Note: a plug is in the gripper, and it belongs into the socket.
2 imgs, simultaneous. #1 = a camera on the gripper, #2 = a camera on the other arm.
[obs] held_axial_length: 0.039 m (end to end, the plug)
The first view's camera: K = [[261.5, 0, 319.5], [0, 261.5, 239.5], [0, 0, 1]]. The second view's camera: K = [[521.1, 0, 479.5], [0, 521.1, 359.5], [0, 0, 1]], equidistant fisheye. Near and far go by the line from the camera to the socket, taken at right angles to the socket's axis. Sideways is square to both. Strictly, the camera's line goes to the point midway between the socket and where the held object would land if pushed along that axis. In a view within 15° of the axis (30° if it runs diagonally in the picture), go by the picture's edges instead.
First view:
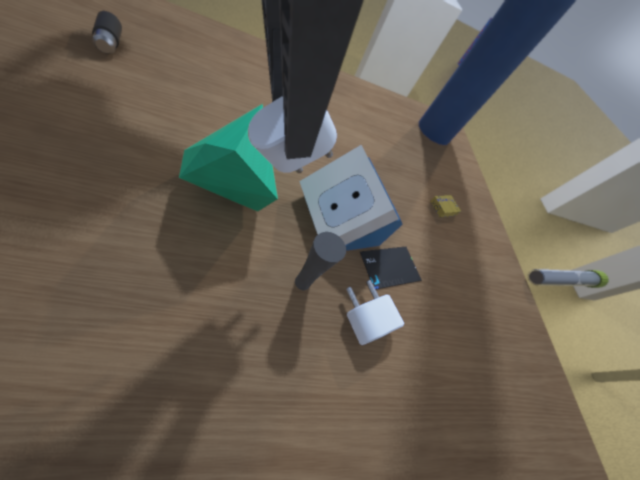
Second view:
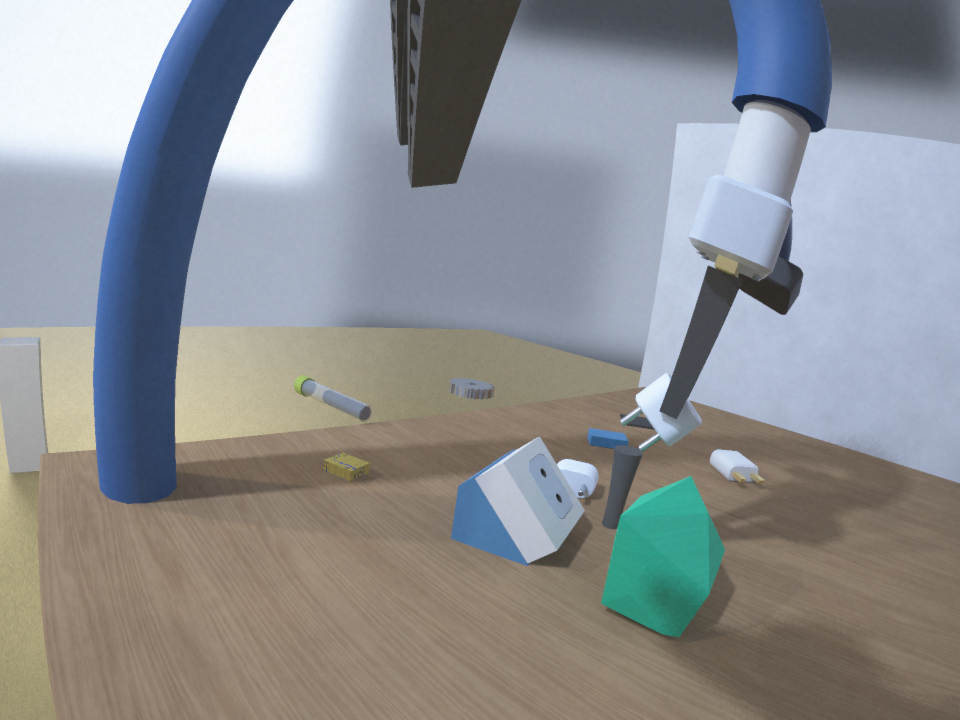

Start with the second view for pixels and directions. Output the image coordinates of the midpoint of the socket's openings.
(551, 485)
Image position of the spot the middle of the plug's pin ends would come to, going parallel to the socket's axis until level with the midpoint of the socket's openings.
(551, 481)
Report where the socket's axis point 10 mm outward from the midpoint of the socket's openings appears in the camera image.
(564, 478)
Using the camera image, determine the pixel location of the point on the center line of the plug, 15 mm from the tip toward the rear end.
(651, 421)
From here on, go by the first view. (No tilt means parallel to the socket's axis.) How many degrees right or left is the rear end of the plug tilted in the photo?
3° right.
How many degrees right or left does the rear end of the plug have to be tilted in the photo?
3° left.
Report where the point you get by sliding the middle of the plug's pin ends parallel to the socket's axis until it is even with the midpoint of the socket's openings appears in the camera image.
(348, 202)
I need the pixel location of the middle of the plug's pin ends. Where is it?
(314, 162)
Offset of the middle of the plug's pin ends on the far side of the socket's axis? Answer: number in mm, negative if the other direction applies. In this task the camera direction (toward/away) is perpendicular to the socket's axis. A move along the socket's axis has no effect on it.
-4
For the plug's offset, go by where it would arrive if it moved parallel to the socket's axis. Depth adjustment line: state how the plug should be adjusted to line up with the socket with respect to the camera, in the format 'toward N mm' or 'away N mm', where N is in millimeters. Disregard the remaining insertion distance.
away 4 mm
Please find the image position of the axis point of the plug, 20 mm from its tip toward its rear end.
(300, 142)
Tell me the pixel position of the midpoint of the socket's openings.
(344, 200)
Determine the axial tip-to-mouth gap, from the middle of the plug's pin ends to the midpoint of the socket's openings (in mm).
59
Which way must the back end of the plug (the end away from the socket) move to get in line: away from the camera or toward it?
Away from the camera
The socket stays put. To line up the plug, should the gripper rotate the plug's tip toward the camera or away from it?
Rotate the tip 4° toward the camera.
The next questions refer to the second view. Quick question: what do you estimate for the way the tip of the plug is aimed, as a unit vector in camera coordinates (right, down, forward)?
[-0.72, 0.60, 0.35]
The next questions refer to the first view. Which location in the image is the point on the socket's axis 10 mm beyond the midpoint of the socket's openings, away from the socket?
(340, 195)
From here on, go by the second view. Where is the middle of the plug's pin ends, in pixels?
(631, 436)
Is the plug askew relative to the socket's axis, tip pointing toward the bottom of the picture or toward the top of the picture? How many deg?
5° down
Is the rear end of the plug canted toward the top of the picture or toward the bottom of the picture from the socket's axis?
Up
